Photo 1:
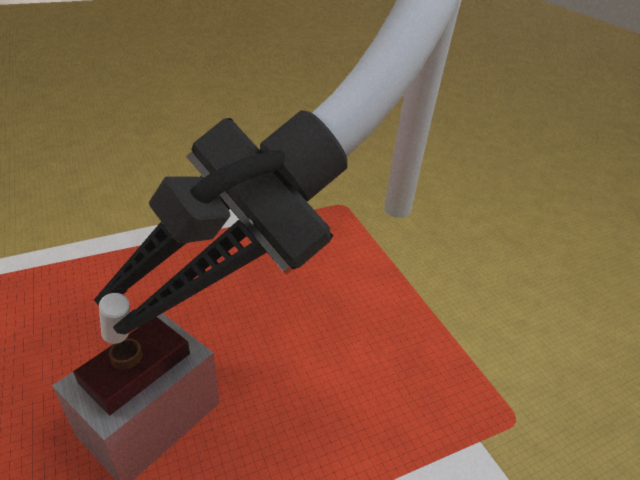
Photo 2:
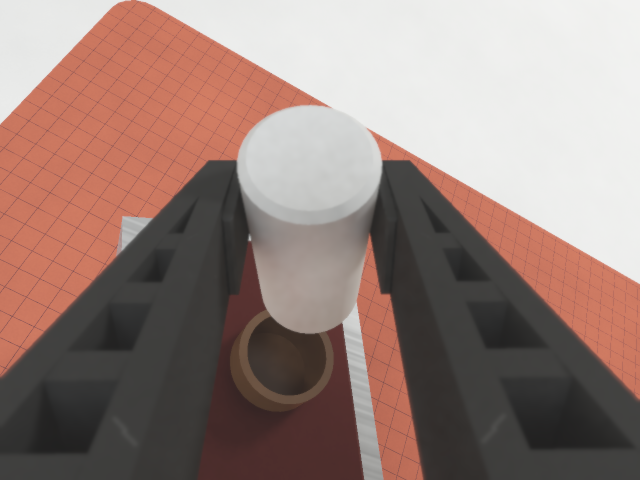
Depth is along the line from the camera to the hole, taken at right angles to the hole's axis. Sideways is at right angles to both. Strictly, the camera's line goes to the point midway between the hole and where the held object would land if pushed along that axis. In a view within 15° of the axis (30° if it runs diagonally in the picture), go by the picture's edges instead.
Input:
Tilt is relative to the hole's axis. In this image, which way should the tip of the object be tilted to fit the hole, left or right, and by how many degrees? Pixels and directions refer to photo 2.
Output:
Left, 20 degrees

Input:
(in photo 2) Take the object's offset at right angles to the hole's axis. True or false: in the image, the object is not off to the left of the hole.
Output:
False

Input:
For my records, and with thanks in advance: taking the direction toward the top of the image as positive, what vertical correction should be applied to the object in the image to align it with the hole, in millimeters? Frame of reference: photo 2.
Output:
-4.4 mm

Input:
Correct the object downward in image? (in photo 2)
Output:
Yes
